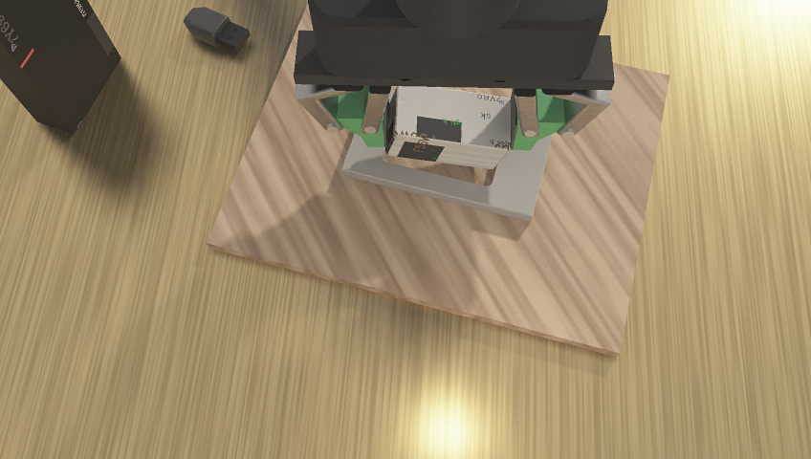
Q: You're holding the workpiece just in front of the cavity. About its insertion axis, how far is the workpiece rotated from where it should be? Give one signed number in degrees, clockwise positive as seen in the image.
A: -14°
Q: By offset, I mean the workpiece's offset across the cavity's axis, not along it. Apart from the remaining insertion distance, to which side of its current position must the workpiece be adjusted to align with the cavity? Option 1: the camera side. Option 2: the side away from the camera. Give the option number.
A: 1
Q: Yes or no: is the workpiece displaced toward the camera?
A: No
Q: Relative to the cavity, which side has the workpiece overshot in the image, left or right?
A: Left
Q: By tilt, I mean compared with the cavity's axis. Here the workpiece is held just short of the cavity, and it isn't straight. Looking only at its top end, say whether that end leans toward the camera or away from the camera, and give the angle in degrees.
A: Toward the camera, 4°
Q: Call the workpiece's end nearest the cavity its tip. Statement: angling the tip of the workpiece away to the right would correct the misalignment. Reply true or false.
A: true
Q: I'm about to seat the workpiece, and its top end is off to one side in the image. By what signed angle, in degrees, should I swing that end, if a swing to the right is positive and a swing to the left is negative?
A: -14°
